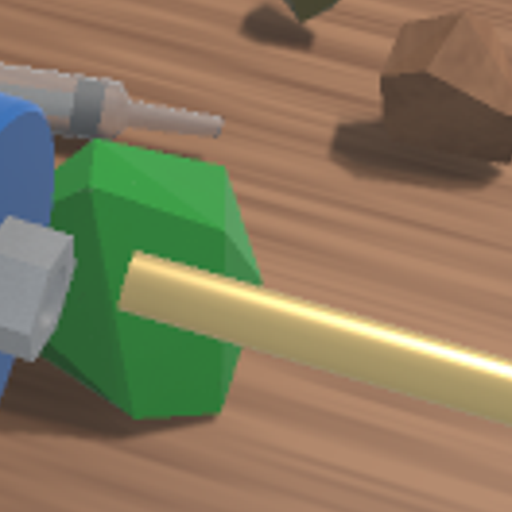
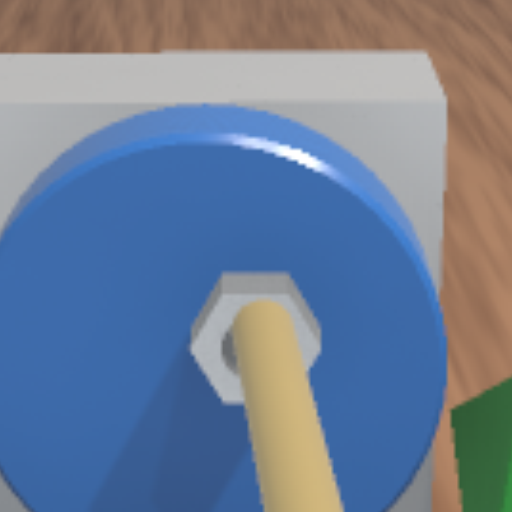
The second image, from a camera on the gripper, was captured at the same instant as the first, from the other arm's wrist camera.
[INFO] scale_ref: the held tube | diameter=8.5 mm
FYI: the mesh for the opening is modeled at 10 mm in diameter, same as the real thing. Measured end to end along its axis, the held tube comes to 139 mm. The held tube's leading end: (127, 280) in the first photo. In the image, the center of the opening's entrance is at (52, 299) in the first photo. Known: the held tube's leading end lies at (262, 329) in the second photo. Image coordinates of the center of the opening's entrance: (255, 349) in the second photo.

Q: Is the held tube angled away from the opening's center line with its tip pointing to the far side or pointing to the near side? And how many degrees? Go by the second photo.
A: near side, 2°
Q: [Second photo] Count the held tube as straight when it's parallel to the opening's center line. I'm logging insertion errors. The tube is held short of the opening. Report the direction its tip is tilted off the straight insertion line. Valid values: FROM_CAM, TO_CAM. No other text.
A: TO_CAM
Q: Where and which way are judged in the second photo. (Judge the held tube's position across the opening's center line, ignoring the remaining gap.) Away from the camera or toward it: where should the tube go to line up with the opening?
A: Away from it
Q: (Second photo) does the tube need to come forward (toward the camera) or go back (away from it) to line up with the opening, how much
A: back, 6.4 mm
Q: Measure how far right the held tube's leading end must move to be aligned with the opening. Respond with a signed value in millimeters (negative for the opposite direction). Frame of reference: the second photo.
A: -1.0
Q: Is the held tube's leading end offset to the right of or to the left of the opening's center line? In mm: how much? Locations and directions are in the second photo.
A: right, 1.0 mm
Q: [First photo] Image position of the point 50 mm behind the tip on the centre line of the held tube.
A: (492, 387)
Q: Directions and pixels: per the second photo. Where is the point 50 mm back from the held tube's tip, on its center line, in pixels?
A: (298, 489)
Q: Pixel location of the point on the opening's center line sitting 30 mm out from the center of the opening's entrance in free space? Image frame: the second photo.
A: (255, 430)
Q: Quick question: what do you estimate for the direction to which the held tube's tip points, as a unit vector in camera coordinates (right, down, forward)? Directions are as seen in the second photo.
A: [-0.09, -0.48, 0.87]
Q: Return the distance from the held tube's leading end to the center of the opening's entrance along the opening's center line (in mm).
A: 9.6 mm
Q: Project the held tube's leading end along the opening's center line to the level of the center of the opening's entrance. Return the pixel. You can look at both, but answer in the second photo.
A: (262, 306)
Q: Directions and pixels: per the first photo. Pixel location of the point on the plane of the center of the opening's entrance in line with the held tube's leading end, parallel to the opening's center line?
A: (61, 259)
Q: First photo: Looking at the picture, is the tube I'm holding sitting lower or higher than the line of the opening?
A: higher
